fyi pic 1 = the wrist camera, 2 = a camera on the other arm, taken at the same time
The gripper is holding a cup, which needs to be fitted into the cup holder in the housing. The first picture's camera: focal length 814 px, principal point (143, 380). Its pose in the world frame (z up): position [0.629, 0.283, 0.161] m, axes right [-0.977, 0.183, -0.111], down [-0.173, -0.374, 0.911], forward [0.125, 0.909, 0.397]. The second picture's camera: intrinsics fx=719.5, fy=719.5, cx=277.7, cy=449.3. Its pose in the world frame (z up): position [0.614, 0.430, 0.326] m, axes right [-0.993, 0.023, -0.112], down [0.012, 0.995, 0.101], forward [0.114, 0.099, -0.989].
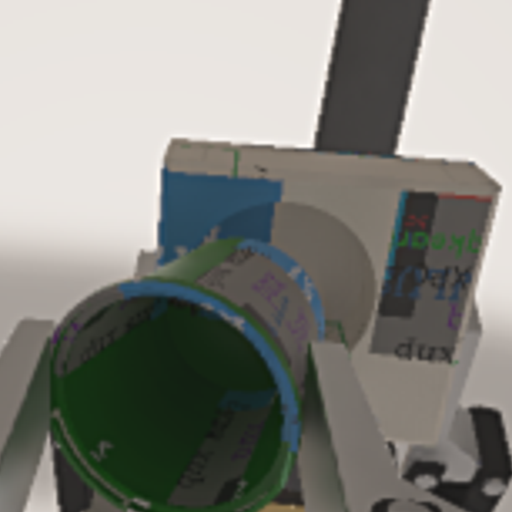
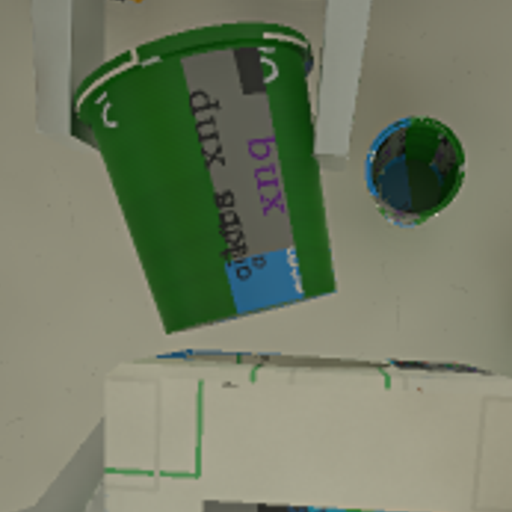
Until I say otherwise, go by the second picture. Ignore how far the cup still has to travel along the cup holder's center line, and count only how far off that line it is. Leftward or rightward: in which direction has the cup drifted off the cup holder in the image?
Leftward
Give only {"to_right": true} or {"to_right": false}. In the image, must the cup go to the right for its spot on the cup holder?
{"to_right": true}
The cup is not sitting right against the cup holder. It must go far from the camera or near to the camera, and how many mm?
Far from the camera, by 1 mm.
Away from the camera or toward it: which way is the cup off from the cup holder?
toward
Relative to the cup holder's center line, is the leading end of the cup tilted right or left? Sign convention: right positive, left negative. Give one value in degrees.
16.5
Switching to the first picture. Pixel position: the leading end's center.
(241, 319)
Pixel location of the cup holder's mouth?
(277, 297)
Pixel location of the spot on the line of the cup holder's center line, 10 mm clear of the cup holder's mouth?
(279, 318)
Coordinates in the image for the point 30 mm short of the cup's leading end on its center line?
(180, 392)
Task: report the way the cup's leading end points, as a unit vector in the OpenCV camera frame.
[0.39, -0.41, 0.82]
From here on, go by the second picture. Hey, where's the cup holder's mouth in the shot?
(288, 360)
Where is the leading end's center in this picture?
(251, 313)
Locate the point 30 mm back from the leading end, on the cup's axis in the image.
(205, 126)
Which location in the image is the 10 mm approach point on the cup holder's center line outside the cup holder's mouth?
(291, 300)
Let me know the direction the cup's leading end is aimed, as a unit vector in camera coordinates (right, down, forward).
[0.24, 0.96, 0.16]
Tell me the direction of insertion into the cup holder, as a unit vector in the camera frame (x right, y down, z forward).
[-0.05, 0.98, 0.18]
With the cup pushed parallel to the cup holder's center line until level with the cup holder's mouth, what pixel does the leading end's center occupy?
(249, 359)
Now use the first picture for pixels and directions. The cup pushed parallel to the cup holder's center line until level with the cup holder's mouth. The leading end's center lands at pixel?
(241, 303)
